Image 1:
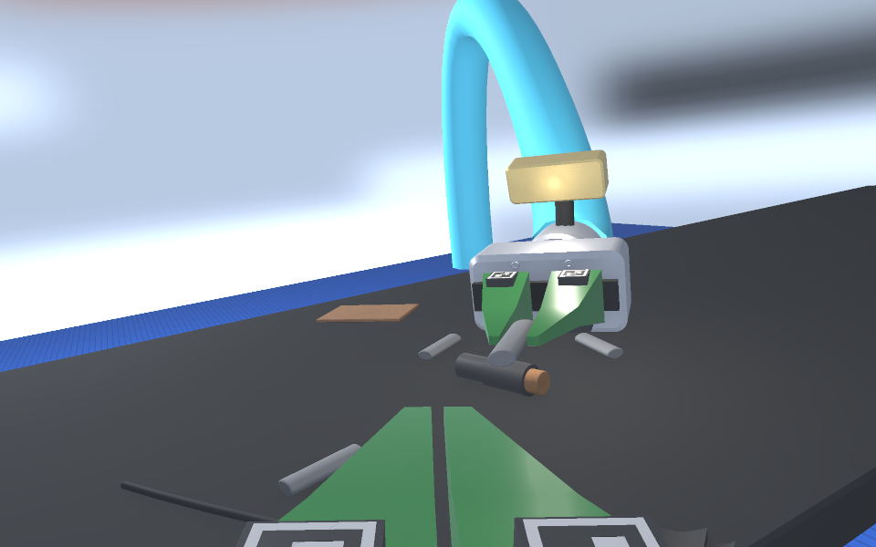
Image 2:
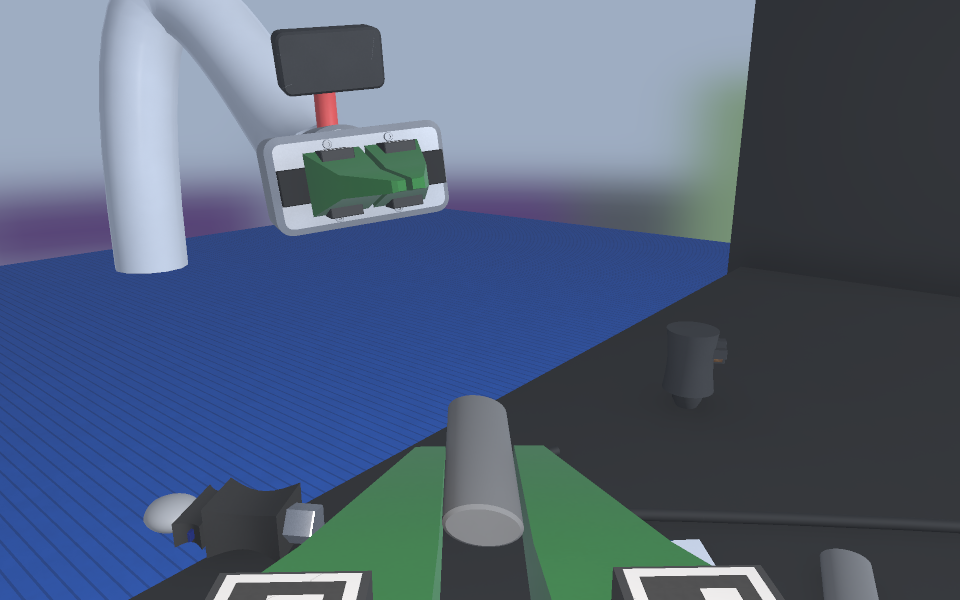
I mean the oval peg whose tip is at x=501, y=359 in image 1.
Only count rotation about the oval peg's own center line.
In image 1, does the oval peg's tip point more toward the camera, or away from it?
Toward
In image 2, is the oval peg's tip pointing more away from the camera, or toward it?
Away
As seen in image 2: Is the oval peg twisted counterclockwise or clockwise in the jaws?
Clockwise
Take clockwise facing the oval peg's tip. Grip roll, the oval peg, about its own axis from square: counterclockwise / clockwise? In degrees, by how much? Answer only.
Counterclockwise, 9 degrees
